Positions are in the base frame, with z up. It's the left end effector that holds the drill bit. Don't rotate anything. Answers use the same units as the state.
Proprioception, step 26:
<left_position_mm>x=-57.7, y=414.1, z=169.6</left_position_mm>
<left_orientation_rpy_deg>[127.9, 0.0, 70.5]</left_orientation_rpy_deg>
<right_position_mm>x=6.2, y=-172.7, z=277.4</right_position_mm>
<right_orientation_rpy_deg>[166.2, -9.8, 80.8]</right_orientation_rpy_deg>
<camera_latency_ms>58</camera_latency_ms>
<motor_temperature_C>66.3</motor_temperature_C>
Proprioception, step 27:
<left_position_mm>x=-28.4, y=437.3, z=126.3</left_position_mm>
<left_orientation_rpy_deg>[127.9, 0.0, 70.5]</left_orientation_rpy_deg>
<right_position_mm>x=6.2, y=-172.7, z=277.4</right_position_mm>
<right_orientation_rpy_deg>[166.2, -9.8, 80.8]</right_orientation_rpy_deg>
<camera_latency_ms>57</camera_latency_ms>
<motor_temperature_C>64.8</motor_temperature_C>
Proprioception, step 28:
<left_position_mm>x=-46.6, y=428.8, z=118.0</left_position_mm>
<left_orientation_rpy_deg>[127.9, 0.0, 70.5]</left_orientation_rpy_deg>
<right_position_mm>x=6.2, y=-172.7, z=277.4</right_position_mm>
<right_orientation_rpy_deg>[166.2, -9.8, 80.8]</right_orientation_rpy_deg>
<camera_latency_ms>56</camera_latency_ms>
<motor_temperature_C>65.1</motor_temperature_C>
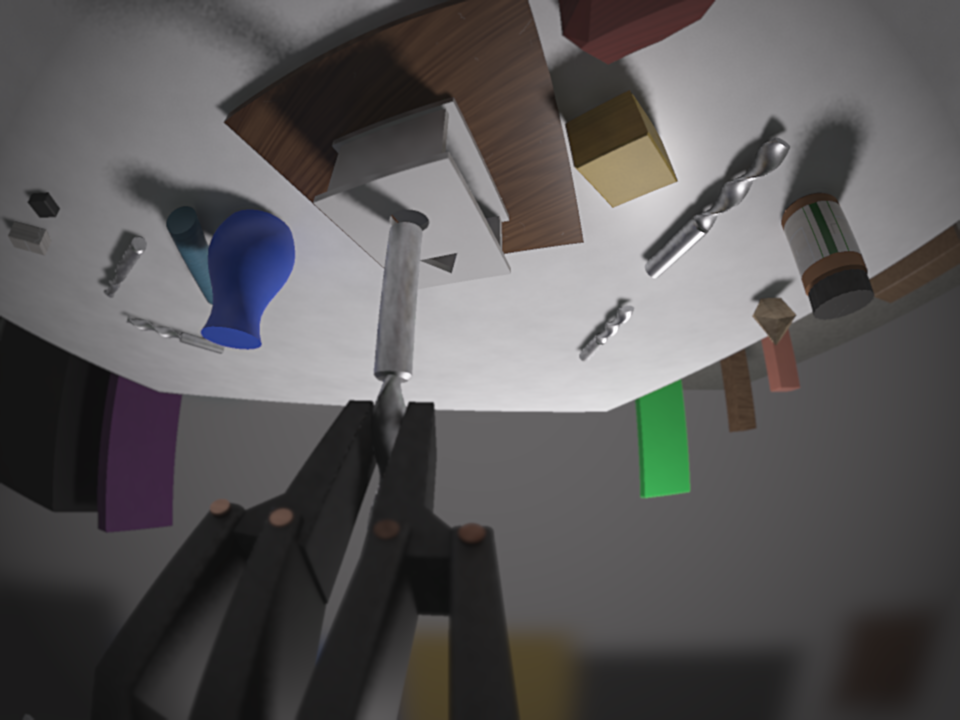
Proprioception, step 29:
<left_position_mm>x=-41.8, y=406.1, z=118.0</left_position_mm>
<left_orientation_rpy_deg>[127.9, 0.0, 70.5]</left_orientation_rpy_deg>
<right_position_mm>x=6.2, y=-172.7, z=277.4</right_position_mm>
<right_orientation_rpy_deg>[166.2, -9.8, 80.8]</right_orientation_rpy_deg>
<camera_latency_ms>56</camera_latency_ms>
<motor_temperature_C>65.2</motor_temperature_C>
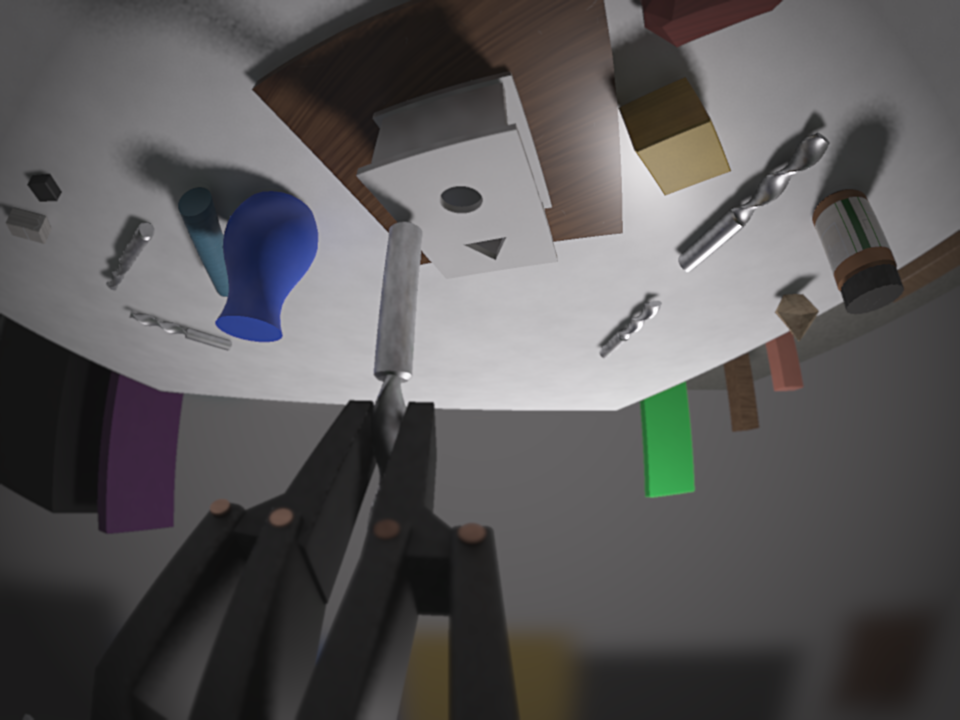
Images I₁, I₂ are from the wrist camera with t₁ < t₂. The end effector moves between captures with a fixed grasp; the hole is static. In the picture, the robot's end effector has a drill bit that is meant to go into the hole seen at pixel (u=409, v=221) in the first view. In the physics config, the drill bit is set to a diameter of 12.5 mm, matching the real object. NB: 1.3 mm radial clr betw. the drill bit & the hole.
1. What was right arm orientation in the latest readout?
[166.2, -9.8, 80.8]
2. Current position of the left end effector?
x=-41.8, y=406.1, z=118.0
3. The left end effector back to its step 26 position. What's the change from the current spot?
x=-15.9, y=8.0, z=51.6
